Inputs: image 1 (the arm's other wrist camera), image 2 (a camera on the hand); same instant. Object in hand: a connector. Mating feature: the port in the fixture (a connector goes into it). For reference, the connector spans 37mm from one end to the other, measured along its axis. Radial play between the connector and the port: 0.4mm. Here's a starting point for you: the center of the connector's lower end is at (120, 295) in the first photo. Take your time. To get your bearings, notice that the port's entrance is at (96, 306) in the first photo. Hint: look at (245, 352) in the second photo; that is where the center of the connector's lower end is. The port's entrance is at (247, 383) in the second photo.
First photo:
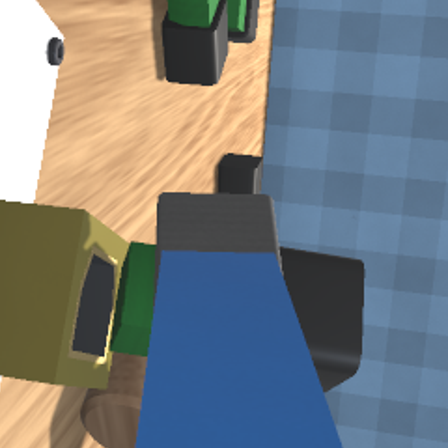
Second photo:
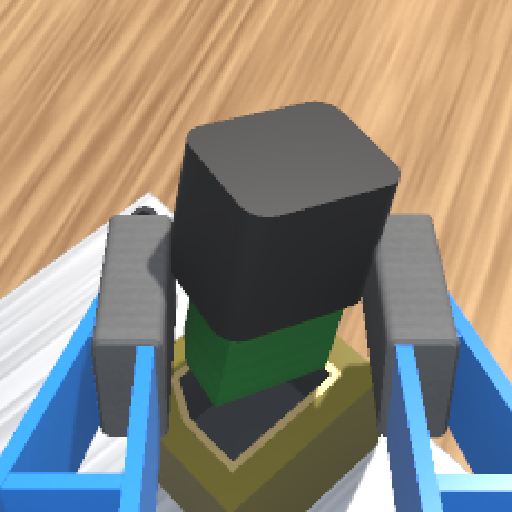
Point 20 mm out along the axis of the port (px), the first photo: (218, 323)
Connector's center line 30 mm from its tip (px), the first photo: (298, 323)
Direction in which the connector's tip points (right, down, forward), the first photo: [-0.98, -0.17, -0.08]
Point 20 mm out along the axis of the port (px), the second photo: (238, 309)
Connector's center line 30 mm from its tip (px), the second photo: (283, 196)
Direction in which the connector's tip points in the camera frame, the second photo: [-0.15, 0.80, 0.58]
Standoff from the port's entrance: 3.0 mm
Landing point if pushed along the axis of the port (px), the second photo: (247, 362)
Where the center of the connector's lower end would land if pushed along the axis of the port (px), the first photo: (102, 292)
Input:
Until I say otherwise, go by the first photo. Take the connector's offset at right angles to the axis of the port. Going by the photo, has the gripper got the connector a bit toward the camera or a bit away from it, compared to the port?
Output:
A bit away from the camera, 2.4 mm.
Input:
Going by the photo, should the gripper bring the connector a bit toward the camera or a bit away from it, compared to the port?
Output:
A bit toward the camera, 2.4 mm.
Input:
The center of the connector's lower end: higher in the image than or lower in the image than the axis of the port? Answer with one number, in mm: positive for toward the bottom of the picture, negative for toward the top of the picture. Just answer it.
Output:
-2.3
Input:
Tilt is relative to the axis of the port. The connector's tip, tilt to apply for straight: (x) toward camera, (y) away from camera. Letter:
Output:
y
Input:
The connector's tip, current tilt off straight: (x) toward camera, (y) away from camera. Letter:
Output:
x
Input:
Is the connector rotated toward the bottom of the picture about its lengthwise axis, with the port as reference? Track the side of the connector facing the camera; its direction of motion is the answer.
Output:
No
